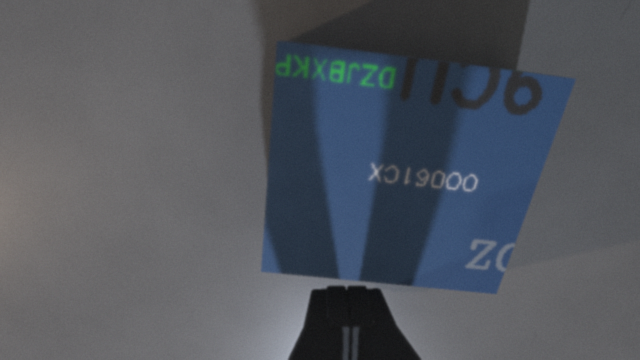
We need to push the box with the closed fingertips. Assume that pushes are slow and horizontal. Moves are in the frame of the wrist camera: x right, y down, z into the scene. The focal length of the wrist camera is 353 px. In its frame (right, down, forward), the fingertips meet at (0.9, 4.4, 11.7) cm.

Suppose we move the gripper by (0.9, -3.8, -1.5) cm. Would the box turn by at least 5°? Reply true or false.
false

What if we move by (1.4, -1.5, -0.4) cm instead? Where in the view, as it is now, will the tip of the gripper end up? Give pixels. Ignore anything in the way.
(389, 269)

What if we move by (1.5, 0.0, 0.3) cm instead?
(388, 308)

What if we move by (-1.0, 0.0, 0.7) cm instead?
(314, 304)
